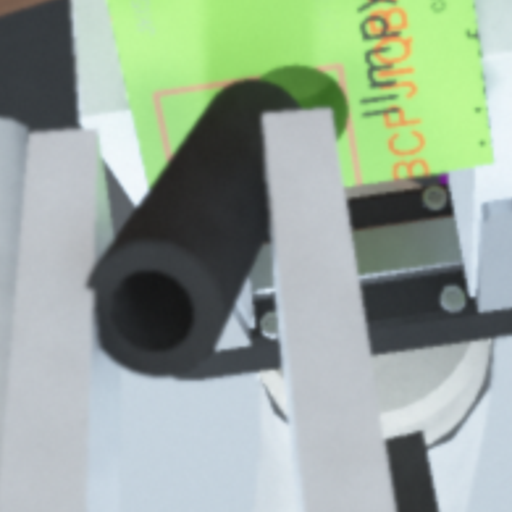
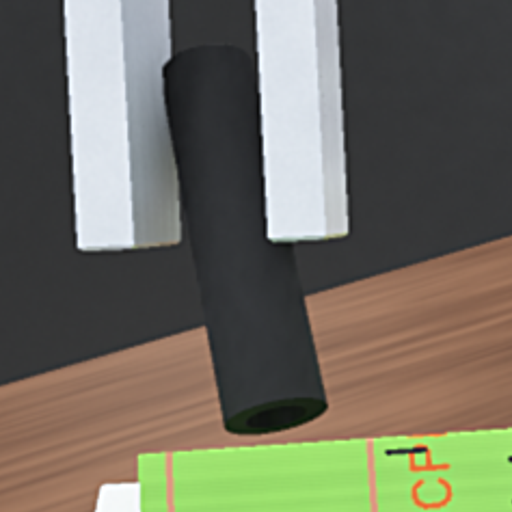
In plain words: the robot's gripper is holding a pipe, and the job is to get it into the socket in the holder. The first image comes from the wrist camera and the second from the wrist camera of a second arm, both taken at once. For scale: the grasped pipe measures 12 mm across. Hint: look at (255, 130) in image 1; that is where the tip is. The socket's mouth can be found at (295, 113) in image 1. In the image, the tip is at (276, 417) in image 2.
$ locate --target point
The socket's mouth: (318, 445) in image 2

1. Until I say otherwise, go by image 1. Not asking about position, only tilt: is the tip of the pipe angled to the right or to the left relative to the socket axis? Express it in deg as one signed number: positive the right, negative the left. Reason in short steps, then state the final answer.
Tip at (255, 130)
30 mm back along its center line: (197, 232)
If it were straight, that would be at (259, 294)
The difference has a component of 59.0 px to the left
At about 10.8 px/mm, that's 59.0 / 10.8 = 5.5 mm
Its rear end leans asin(5.5 / 30) = 11° that way, so its tip points to the right
Answer: 11

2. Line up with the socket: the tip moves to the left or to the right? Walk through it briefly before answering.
Tip at (255, 130), socket at (295, 113)
Gap along the axis ≈ 3.5 mm
Pushed straight in, it lands at (254, 115)
Its miss has a component of 40.5 px to the left
Scale that way ≈ 8.86 px/mm
Offset = 40.5 / 8.86 = 4.6 mm
Answer: Right

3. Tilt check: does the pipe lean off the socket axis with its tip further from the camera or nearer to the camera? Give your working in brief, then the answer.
Tip at (255, 130)
30 mm back along its center line: (197, 232)
If it were straight, that would be at (259, 294)
The difference has a component of 57.4 px nearer to the camera
At about 9.17 px/mm, that's 57.4 / 9.17 = 6.3 mm
Its rear end leans asin(6.3 / 30) = 12° that way, so its tip points further from the camera
Answer: Further

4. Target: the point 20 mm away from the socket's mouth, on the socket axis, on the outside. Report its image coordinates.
(302, 211)

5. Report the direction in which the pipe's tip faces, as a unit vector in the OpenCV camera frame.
[0.18, -0.15, 0.97]

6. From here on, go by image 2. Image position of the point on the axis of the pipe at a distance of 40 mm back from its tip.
(215, 115)

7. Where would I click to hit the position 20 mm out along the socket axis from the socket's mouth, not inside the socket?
(307, 270)

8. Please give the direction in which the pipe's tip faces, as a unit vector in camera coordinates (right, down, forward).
[0.22, 0.89, -0.40]

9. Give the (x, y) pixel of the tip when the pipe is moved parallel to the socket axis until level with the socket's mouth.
(278, 448)

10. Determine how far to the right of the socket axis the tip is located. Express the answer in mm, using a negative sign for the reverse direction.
-4.5

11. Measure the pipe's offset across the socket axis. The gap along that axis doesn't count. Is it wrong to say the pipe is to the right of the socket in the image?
Yes
